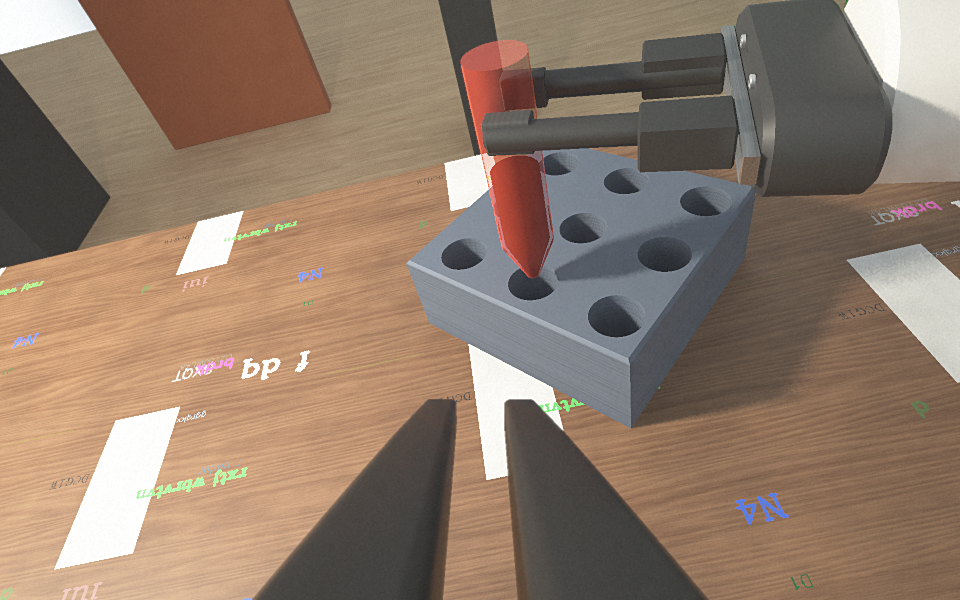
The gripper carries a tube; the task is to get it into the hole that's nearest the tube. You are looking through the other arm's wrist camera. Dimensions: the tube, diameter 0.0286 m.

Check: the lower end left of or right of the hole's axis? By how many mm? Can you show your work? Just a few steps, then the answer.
Lower end at [533, 274], hole at [533, 281]
Gap along the axis ≈ 6.3 mm
Pushed straight in, it lands at [534, 281]
Its miss has a component of 1.7 px right
Scale that way ≈ 1.74 px/mm
Offset = 1.7 / 1.74 = 1.0 mm
So: 1.0 mm right
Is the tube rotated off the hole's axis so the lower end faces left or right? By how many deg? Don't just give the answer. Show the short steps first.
Lower end at [533, 274]
50 mm back along its center line: [520, 203]
If it were straight, that would be at [520, 203]
The difference has a component of 0.0 px left
At about 1.98 px/mm, that's 0.0 / 1.98 = 0.0 mm
Its back end leans asin(0.0 / 50) = 0° that way
So: 0 deg
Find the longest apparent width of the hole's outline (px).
51
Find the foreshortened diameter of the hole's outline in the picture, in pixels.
35
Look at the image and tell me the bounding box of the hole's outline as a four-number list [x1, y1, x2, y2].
[507, 264, 558, 300]
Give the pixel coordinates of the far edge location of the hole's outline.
[530, 264]
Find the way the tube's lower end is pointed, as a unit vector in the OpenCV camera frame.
[0.19, 0.70, 0.69]
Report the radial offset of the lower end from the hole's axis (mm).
1.0
